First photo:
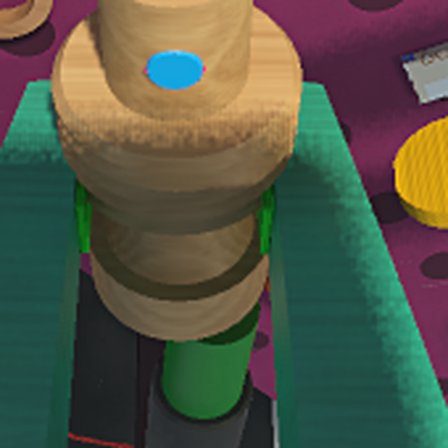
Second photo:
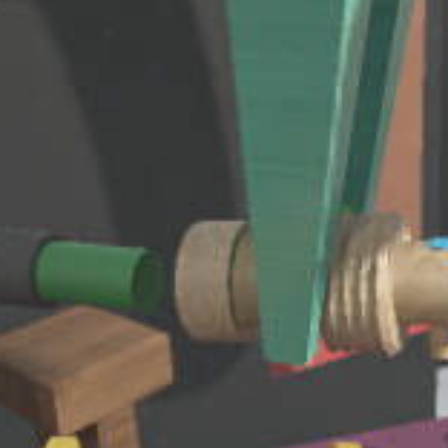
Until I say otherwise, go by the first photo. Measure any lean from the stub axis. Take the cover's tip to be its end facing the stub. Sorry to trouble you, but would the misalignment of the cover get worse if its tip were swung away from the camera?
Yes
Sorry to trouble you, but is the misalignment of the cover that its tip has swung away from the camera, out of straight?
Yes
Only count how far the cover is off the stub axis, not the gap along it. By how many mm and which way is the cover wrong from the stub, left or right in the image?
5 mm left
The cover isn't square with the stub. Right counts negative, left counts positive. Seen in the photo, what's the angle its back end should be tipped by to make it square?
-3.5°
